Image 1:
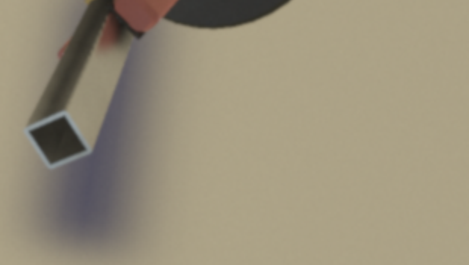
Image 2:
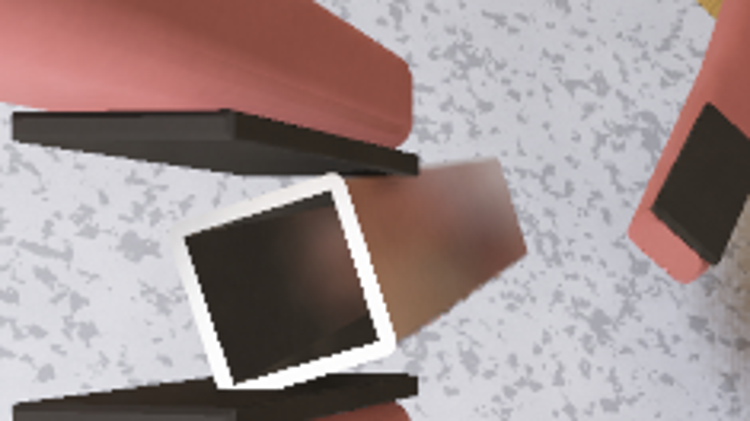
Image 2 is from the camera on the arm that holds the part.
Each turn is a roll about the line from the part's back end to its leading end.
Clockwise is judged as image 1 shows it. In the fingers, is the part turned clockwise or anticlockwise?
Clockwise
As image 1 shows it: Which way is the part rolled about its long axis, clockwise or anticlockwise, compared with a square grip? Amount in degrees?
Clockwise, 17 degrees
